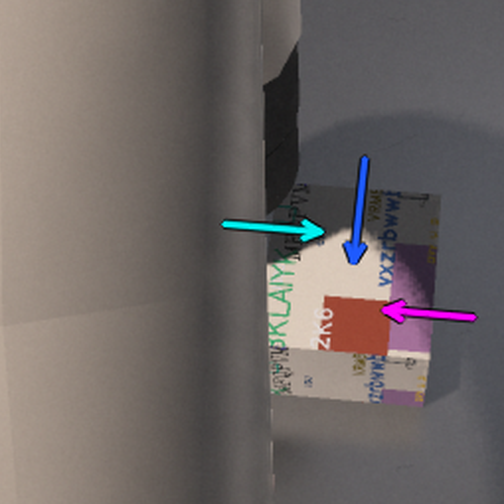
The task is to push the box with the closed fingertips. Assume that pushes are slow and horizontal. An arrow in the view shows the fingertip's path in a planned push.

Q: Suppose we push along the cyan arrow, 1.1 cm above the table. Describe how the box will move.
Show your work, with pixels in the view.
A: The push goes from (225, 224) to (319, 231).
In the view, it goes mostly right.
The center of mass is at (350, 293). Projected to the push's height, it's at (349, 305).
The push's line passes above the center of mass.
Pushing right, above the center of mass, turns it clockwise.
Answer: It slides, and turns clockwise by about 15° (seen from above).
